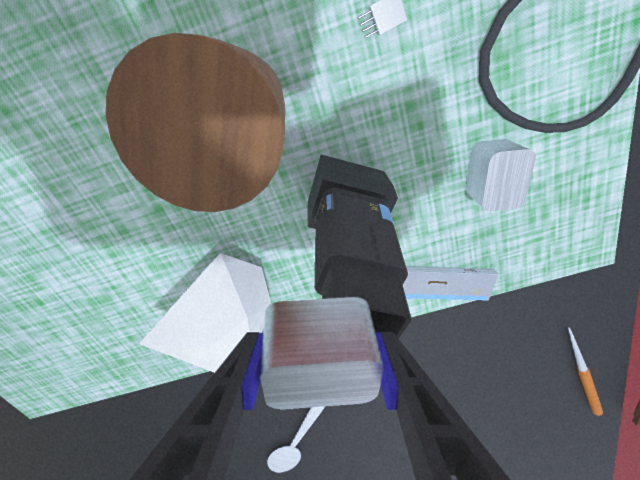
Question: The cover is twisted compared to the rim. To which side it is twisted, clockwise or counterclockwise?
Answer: Counterclockwise

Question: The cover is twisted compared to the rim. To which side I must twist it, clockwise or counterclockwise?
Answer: Clockwise

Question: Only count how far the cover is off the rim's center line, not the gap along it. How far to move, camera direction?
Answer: 4.4 mm away from the camera.

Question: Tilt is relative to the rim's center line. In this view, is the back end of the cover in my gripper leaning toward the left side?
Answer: No

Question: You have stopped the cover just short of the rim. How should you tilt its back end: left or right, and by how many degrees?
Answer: Left, 4°

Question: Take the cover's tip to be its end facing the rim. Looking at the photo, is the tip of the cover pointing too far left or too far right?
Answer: It's pointing too far left.

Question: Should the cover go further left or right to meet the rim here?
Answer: right
